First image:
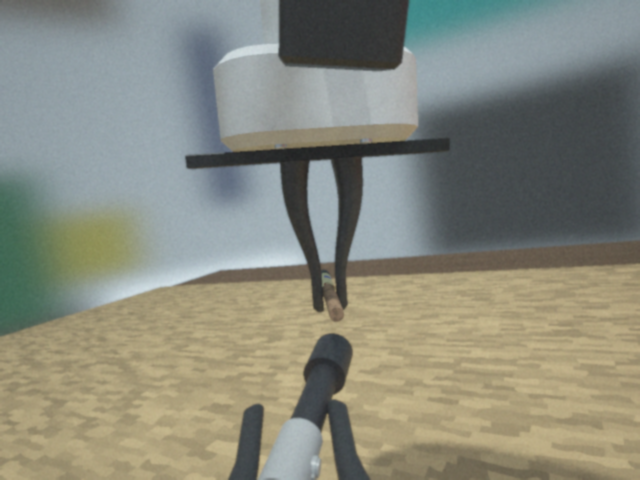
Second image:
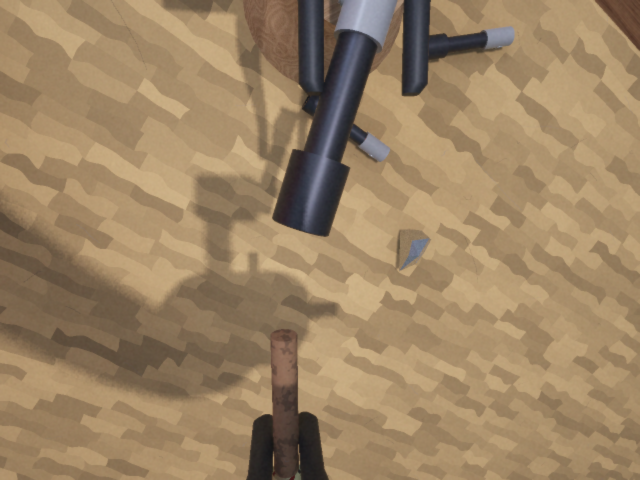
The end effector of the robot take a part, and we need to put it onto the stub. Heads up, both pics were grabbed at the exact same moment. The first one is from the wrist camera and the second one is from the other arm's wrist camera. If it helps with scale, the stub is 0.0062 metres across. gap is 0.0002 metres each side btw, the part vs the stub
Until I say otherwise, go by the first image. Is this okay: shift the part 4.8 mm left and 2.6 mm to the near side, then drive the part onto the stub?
No. That move goes the wrong way. Tilt the part's tail end 18° right, pivoting on its leading end. Move the part 4.8 mm right and 2.6 mm to the near side. Then slide it straight on.
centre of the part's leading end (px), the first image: (334, 350)
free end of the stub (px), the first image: (336, 314)
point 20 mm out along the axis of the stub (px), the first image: (343, 334)
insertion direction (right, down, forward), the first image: [-0.08, -0.16, 0.98]
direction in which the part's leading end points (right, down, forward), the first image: [0.23, -0.24, 0.94]
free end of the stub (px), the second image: (283, 335)
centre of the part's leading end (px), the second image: (300, 227)
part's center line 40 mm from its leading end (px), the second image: (355, 48)
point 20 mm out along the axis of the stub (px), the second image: (282, 250)
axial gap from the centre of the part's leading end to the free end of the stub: 24.3 mm
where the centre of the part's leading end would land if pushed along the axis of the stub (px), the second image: (301, 327)
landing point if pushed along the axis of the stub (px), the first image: (327, 323)
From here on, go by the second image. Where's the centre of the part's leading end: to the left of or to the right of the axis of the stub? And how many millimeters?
right, 4.0 mm
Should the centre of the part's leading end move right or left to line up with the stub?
left
